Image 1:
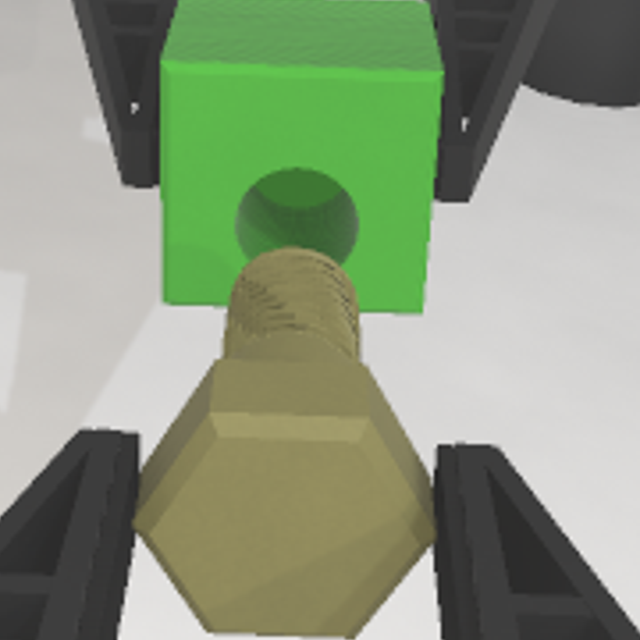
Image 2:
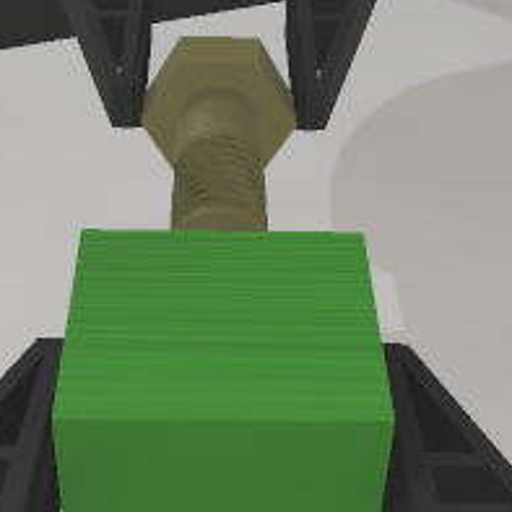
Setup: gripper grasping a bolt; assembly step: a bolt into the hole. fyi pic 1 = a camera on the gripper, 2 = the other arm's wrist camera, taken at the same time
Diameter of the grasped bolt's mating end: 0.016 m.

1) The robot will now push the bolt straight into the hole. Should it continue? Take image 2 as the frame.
Yes. It's lined up and straight, so slide it straight in.
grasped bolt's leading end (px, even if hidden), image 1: [293, 304]
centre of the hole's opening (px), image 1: [296, 226]
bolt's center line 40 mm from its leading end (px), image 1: [286, 482]
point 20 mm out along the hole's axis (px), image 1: [294, 290]
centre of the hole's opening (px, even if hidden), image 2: [219, 349]
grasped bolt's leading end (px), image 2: [219, 249]
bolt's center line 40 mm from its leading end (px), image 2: [218, 119]
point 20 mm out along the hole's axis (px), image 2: [219, 263]
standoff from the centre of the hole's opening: 23.7 mm
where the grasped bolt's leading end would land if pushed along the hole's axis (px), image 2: [219, 350]
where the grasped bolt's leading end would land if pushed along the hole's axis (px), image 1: [296, 227]
